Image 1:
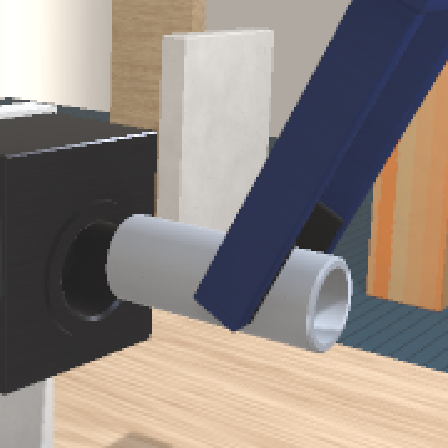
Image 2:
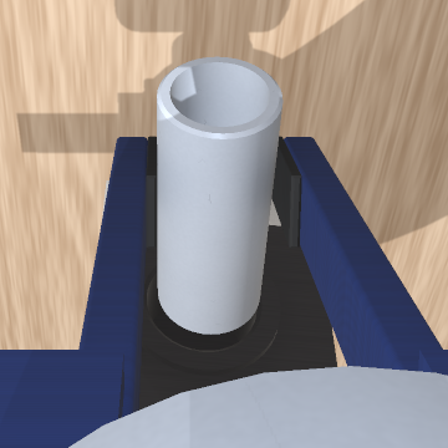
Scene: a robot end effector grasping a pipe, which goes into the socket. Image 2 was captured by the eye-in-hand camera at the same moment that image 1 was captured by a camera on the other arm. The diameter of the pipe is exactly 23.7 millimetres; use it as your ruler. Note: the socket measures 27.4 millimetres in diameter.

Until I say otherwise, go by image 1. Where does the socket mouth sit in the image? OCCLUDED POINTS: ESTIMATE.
(99, 269)
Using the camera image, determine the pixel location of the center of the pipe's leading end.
(133, 256)
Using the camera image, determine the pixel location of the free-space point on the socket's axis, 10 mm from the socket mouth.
(125, 277)
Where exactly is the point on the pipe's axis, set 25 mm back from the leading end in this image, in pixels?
(210, 275)
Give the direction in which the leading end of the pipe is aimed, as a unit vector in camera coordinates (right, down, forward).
[-0.82, -0.14, 0.56]
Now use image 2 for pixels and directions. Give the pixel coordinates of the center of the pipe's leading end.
(208, 290)
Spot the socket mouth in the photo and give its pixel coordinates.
(202, 298)
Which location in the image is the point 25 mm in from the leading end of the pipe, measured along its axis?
(212, 217)
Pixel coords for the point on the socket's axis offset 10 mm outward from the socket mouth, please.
(207, 273)
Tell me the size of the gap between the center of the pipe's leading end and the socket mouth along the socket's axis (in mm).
12.3
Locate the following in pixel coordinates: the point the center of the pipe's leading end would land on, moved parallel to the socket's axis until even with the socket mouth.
(201, 321)
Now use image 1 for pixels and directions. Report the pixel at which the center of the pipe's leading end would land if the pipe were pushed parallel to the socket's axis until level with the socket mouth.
(100, 247)
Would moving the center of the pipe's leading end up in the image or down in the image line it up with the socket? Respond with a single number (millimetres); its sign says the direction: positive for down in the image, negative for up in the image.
6.1
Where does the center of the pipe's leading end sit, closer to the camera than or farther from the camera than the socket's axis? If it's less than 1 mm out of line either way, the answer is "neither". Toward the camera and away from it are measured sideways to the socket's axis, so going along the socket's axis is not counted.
closer
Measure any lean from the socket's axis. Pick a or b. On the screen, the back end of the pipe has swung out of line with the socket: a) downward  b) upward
b
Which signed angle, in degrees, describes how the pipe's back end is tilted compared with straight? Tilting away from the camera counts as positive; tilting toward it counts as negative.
+6°
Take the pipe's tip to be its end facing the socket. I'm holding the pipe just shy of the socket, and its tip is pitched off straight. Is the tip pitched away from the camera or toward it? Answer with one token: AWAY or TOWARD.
TOWARD
